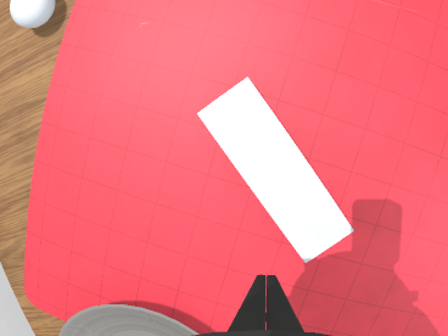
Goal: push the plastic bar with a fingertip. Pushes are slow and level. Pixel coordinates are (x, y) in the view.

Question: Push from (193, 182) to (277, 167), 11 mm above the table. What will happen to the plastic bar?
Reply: It slides, and turns clockwise by about 15° (seen from above).
